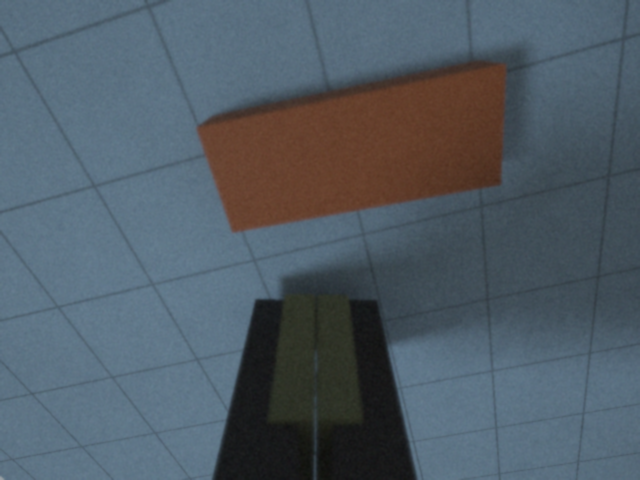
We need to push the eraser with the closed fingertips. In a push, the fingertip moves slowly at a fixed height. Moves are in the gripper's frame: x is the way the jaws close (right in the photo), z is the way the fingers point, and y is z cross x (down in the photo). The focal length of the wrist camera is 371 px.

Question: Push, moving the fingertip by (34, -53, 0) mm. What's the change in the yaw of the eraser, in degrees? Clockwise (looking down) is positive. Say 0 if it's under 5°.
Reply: -26

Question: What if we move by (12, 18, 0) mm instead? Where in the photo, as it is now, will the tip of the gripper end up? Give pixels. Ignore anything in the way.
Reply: (360, 386)

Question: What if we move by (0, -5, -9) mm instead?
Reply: (316, 345)
